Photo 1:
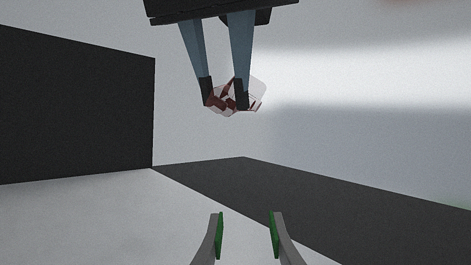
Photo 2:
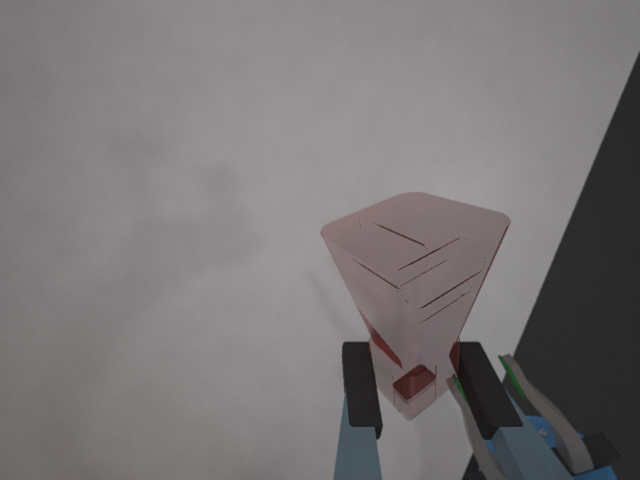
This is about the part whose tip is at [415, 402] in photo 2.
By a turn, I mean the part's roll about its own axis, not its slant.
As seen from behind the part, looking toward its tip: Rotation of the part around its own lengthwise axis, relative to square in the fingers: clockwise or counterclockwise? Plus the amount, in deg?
Counterclockwise, 30.3°

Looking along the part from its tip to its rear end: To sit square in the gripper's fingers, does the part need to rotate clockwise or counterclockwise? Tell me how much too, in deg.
Counterclockwise, 30.3°
